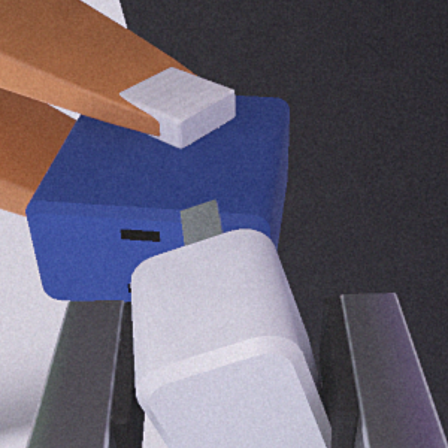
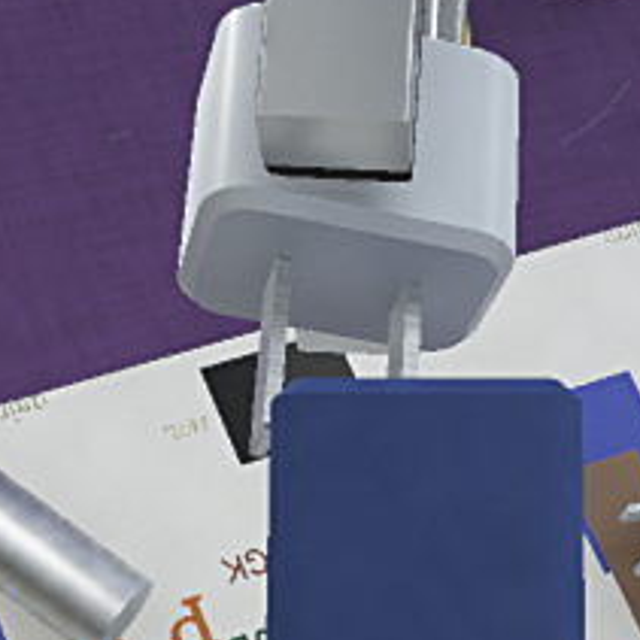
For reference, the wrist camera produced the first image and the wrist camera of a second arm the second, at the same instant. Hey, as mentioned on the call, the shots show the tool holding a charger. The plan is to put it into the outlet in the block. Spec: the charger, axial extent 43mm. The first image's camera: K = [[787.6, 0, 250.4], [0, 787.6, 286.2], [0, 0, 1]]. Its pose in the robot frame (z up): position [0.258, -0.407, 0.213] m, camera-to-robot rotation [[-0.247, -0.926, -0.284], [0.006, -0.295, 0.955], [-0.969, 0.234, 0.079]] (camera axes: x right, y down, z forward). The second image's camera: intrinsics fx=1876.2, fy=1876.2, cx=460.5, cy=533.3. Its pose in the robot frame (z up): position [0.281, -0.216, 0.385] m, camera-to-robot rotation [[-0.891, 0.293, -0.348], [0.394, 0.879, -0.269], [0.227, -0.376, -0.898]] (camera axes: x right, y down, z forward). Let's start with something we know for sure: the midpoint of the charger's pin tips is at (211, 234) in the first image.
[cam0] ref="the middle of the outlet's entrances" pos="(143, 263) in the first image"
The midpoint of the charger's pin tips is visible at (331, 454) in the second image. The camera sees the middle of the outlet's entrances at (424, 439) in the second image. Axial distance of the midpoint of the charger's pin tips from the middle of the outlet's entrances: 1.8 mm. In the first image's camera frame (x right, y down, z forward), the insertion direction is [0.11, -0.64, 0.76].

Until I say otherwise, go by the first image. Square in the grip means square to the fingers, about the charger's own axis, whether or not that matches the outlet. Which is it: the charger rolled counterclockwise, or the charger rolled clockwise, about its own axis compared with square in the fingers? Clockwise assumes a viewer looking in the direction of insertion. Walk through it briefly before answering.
Across its tip, its midline runs from (194, 240) to (228, 229)
Square in the fingers, that would run from (193, 236) to (229, 233)
So it's rolled about 17° counterclockwise
Answer: Counterclockwise

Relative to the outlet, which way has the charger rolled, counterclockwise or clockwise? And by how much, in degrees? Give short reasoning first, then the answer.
Across its tip, its midline runs from (194, 240) to (228, 229)
Matched to the outlet, that would run from (193, 236) to (229, 233)
So it's rolled about 17° counterclockwise
Answer: Counterclockwise, 17 degrees

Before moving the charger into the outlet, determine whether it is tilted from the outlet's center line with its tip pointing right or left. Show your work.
Tip at (211, 234)
30 mm back along its center line: (232, 361)
If it were straight, that would be at (179, 357)
The difference has a component of 52.1 px right
At about 6.88 px/mm, that's 52.1 / 6.88 = 7.6 mm
Its tail end leans asin(7.6 / 30) = 15° that way, so its tip points left
Answer: Left

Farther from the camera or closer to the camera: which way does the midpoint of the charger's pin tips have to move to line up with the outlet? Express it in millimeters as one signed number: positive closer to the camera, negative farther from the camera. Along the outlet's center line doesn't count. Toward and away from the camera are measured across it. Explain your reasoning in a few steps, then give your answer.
The first image: tip at (211, 234), outlet at (143, 263)
The second image: tip at (331, 454), outlet at (424, 439)
Let g be the gap along the axis, d the offset away from the first image's camera, and s the offset to the right in the first image
s ≈ 10.0 mm
In the first image it looks -8.5 mm out along the axis: 0.66 g + 0.75 d - 0.04 s = -8.5
In the second image it looks -1.4 mm out along the axis: 0.97 g + 0.07 d - 0.22 s = -1.4
Solving: g = 1.7 mm, d = -12.3 mm
Answer: -12.3
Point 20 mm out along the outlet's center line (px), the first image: (117, 338)
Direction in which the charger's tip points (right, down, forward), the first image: [-0.14, -0.67, 0.73]
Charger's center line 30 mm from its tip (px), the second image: (349, 187)
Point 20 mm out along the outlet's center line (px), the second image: (425, 217)
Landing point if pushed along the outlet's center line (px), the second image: (330, 473)
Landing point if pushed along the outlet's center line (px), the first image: (212, 228)

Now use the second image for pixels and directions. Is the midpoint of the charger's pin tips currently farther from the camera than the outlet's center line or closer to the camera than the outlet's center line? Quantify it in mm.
Farther, 13.6 mm

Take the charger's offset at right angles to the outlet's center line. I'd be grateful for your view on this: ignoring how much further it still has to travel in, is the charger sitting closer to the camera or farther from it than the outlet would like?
farther

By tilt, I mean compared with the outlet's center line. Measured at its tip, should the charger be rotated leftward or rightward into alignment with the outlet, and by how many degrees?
Rightward, 3°

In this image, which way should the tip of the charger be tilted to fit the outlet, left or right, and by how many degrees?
Right, 3 degrees
